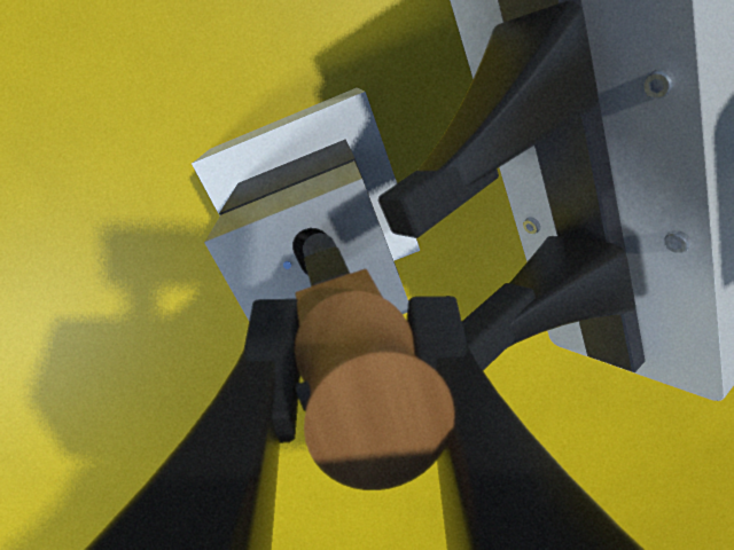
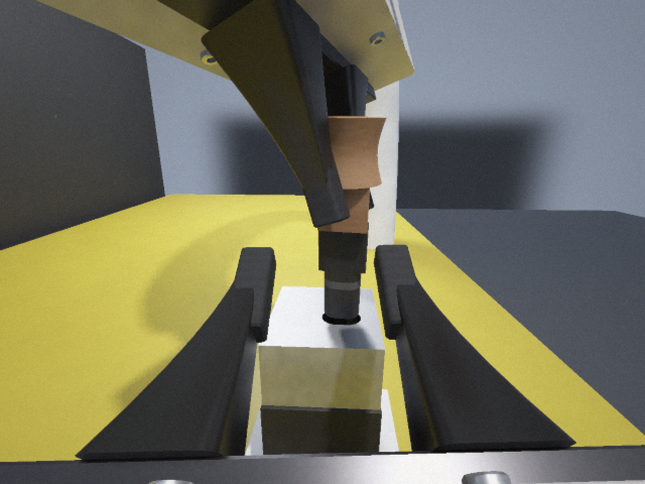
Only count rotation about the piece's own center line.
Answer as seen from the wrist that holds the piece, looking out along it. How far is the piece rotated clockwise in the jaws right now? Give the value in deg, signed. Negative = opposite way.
-15
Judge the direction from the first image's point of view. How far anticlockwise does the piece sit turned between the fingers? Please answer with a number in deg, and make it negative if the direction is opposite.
15
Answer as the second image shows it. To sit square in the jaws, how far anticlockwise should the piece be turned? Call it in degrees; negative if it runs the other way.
-15
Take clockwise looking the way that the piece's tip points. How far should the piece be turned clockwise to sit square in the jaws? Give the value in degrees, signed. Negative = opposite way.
15
